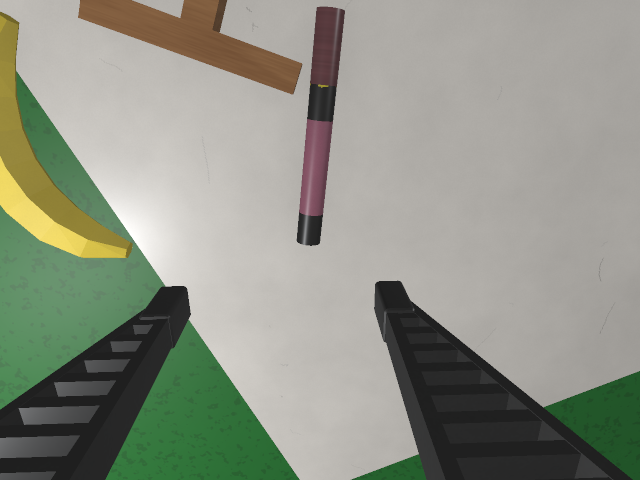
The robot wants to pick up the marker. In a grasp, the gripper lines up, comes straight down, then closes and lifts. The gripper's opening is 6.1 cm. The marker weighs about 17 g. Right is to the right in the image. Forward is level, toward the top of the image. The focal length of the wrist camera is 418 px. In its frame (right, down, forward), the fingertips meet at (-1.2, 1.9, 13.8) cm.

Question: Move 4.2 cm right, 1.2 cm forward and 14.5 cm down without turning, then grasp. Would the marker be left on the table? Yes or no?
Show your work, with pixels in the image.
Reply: Open fingertips: (312, 174) and (407, 172)
Their height above the table: 0.6 cm
Way in: a finger hits the marker at (312, 184).
Answer: Yes

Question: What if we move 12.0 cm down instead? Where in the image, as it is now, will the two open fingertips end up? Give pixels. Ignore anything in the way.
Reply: (242, 203) and (344, 201)

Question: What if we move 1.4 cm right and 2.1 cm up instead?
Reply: (218, 337) and (433, 331)

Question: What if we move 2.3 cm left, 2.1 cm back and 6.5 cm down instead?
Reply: (181, 274) and (305, 271)

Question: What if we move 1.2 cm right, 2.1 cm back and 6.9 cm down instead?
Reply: (255, 270) and (376, 267)

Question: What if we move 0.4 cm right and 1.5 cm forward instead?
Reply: (196, 259) and (388, 255)

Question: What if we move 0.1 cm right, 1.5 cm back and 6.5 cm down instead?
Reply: (230, 264) and (355, 261)

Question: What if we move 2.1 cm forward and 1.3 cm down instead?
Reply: (192, 228) and (371, 225)
